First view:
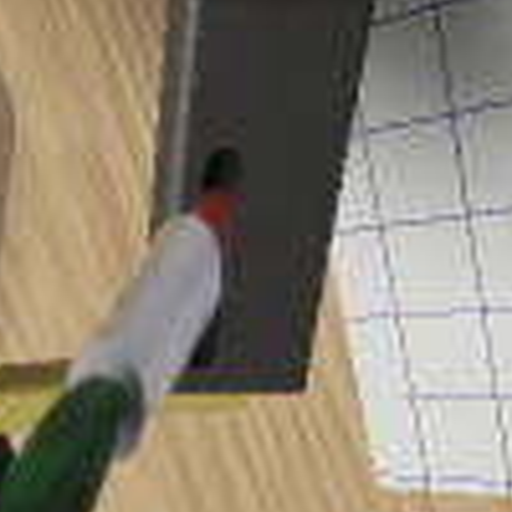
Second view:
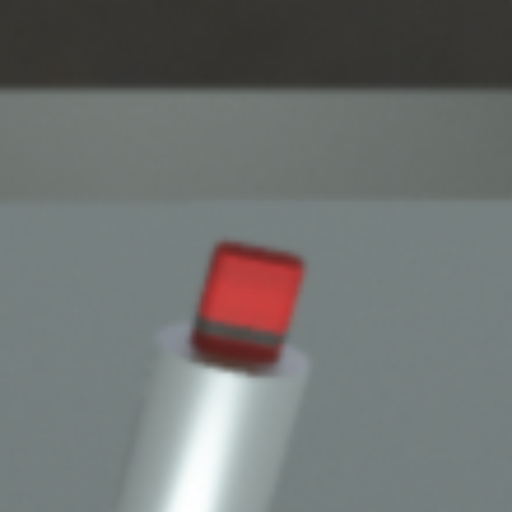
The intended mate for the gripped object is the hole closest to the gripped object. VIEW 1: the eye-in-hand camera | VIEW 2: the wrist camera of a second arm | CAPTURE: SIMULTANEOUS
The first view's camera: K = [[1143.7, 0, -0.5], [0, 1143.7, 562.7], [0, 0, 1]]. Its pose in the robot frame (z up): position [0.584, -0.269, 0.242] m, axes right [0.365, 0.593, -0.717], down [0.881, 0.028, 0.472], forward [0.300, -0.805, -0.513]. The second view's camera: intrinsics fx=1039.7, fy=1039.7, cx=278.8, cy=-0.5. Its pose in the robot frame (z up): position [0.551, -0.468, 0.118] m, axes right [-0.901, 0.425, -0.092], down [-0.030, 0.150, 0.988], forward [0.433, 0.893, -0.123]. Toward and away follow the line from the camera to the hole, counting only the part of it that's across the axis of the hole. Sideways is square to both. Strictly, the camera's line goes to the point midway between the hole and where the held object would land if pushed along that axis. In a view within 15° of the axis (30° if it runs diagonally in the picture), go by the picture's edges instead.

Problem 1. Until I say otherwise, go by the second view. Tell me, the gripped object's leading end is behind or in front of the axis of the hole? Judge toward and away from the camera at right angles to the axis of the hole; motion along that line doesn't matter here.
In front
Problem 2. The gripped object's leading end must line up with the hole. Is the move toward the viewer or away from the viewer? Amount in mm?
Away, 2.8 mm
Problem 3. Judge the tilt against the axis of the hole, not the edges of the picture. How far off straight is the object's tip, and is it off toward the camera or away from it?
28°, away from the camera
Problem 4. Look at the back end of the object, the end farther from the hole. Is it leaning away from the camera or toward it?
Toward it
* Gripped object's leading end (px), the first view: [215, 226]
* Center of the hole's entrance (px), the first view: [220, 192]
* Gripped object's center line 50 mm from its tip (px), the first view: [48, 498]
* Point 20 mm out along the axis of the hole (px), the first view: [251, 246]
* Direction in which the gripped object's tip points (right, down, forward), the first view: [0.43, -0.70, 0.57]
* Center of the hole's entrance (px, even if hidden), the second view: [263, 157]
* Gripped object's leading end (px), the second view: [260, 254]
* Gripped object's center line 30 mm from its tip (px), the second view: [194, 494]
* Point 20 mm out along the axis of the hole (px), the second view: [262, 274]
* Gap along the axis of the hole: 12.3 mm
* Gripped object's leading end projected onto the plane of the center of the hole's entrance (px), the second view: [261, 178]
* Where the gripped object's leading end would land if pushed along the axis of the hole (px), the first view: [198, 194]
